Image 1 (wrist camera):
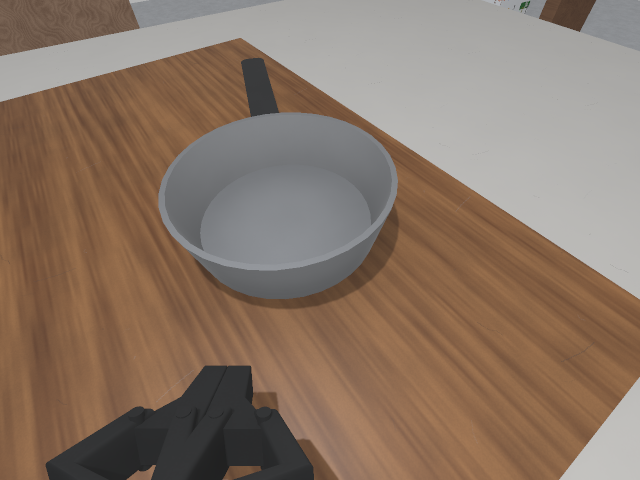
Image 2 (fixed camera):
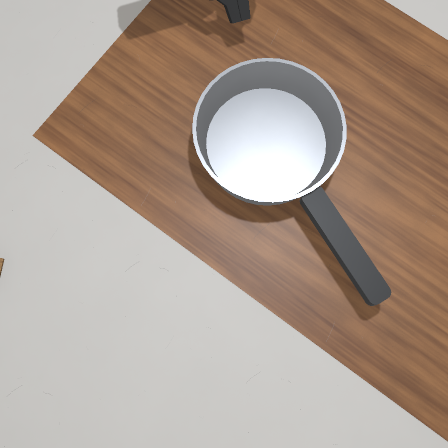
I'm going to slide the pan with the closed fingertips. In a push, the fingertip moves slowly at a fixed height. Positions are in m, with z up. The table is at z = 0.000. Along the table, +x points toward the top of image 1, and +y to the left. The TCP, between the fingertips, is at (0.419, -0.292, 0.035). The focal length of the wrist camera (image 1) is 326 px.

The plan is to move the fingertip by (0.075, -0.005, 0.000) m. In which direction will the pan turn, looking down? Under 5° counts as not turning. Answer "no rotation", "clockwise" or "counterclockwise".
no rotation

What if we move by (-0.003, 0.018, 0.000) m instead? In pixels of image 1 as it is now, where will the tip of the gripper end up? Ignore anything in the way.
(183, 388)

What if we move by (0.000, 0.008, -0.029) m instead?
(227, 399)

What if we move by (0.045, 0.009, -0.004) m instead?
(229, 289)
